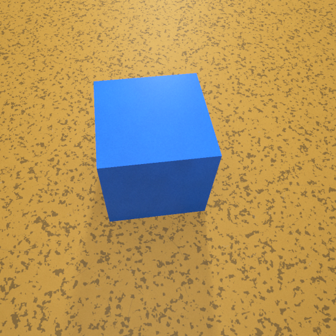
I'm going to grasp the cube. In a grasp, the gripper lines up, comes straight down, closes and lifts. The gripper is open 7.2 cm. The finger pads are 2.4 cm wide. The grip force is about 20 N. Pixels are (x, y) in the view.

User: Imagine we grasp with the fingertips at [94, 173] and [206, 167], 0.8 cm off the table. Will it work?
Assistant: Yes
